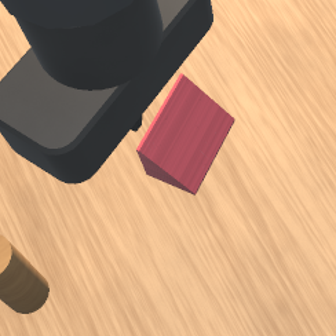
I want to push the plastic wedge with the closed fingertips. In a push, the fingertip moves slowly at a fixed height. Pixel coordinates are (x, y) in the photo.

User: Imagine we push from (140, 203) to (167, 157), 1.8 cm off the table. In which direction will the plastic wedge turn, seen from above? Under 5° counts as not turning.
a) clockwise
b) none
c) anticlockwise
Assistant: b
